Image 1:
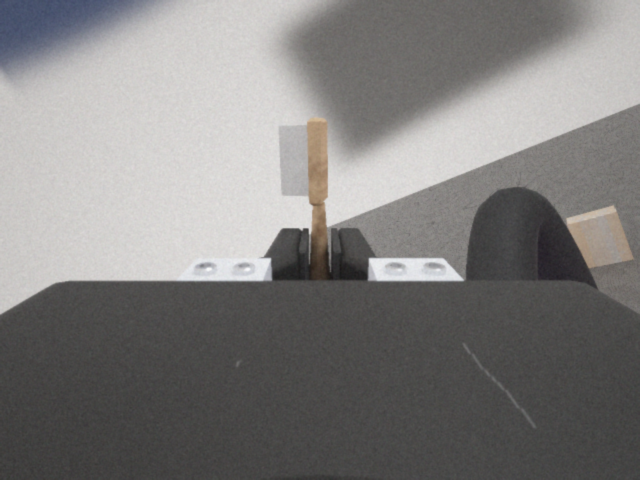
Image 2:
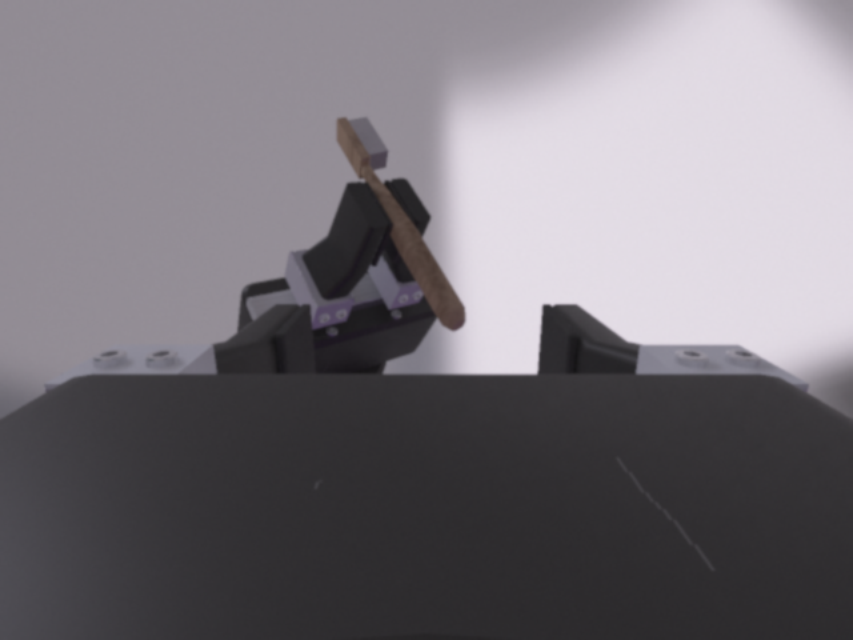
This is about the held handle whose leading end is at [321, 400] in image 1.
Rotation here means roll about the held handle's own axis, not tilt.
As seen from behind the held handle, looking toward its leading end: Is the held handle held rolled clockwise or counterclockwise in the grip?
Clockwise
